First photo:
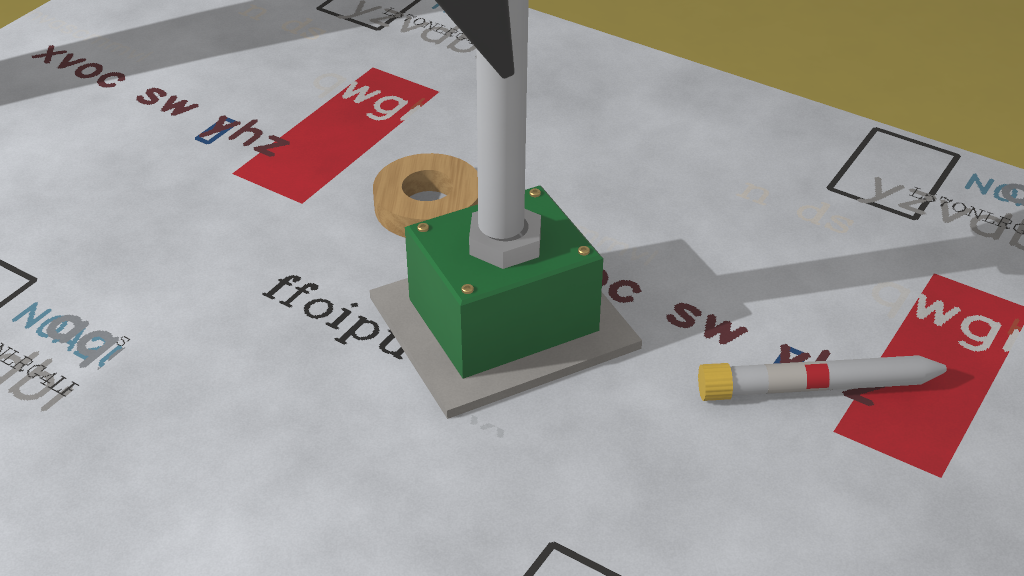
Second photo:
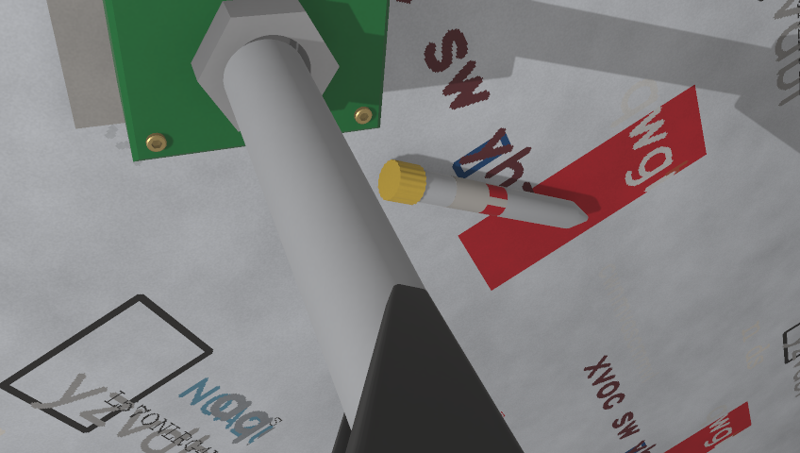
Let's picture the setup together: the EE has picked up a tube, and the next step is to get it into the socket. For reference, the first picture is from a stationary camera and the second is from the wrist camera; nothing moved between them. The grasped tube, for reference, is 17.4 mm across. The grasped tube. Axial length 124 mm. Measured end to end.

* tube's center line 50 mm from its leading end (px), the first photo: (501, 116)
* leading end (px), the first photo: (501, 223)
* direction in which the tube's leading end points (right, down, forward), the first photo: [0.00, 0.73, 0.69]
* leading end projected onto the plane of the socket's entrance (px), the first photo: (501, 227)
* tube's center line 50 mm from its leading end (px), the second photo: (335, 232)
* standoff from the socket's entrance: 2 mm
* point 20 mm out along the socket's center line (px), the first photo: (505, 184)
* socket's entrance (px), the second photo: (270, 73)
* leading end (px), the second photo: (265, 77)
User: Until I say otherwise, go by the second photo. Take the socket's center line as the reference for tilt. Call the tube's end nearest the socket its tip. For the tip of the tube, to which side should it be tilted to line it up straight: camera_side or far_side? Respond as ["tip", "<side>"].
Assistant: ["tip", "far_side"]
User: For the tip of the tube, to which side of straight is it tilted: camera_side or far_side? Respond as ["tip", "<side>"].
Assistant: ["tip", "camera_side"]
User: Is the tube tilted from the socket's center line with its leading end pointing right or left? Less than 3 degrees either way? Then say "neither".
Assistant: neither
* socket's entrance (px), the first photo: (505, 226)
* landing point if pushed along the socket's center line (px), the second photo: (263, 73)
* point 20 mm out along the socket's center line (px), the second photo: (295, 122)
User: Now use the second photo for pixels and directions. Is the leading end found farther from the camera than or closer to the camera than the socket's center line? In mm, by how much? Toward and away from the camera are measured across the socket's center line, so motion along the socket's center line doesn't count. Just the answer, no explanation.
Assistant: closer, 1 mm
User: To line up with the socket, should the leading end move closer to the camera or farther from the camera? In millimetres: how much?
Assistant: farther, 1 mm
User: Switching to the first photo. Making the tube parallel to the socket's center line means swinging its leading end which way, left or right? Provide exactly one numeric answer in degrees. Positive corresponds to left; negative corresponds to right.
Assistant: -0.5
